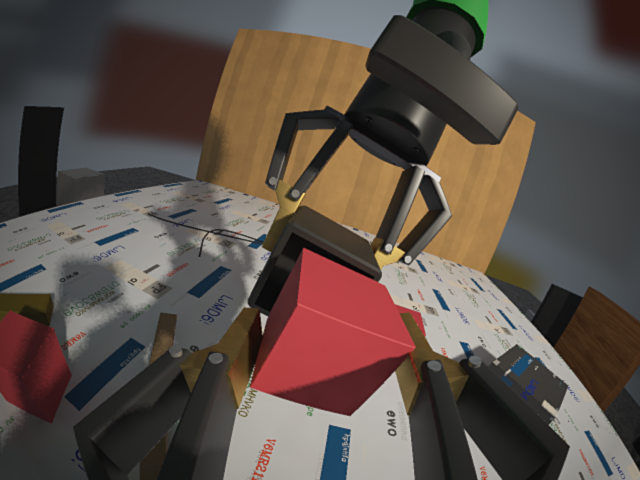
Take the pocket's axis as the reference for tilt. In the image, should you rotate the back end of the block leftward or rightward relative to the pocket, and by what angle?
Leftward, 3.9°
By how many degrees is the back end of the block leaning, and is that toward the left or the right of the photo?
3.9°, toward the right.
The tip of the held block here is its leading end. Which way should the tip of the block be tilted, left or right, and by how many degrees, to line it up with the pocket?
Right, 3.9 degrees
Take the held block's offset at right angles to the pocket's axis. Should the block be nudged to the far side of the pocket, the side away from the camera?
No
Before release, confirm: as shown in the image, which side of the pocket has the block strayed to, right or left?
Right
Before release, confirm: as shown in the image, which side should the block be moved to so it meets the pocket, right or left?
Left
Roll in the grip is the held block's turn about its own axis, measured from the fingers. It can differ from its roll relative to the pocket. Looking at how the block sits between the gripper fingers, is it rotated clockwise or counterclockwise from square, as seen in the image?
Clockwise
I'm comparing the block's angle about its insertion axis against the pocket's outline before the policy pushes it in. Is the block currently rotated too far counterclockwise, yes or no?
Yes.
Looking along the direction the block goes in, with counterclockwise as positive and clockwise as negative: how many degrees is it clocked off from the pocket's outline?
2.1°
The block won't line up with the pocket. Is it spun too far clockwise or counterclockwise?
It's spun 2.1° too far counterclockwise.
